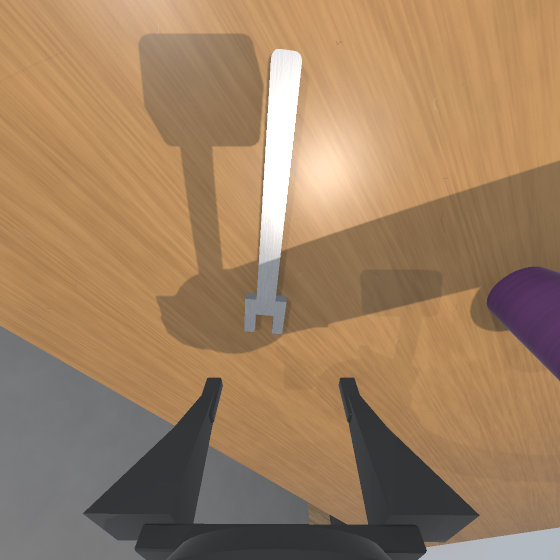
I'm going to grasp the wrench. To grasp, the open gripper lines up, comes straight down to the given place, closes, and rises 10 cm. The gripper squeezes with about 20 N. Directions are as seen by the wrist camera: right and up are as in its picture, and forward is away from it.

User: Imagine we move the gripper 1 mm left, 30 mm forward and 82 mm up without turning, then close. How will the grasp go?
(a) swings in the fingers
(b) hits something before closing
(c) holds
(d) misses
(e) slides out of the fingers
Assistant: c
